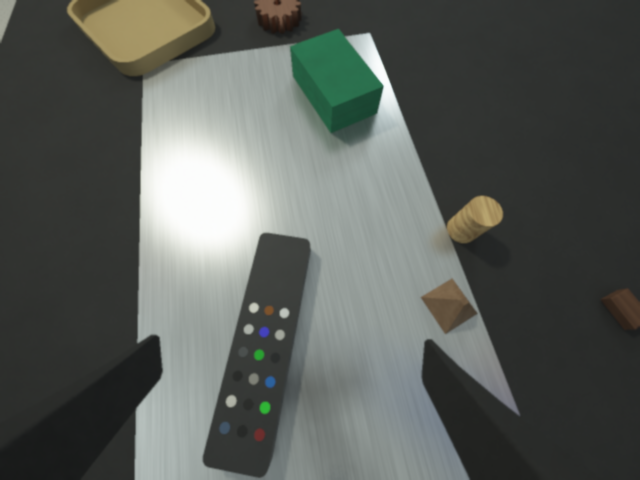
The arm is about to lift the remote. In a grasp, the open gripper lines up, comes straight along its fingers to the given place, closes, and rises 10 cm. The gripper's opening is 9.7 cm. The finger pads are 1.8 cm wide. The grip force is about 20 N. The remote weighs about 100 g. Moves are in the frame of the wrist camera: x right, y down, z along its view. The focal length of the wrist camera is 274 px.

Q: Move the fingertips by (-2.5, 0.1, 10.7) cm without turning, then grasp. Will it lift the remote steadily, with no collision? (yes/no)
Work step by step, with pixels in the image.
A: Open fingertips: (209, 297) and (337, 299)
Their height above the table: 2.3 cm
Way in: clear.
Between the pads: nothing. They close 0.1 cm short of it.
Answer: no

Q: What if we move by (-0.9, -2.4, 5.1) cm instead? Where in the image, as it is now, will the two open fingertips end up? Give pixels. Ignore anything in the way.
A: (198, 273) and (372, 276)

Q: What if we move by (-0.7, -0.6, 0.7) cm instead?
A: (154, 332) and (399, 336)

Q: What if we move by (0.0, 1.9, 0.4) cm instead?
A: (167, 398) and (419, 403)
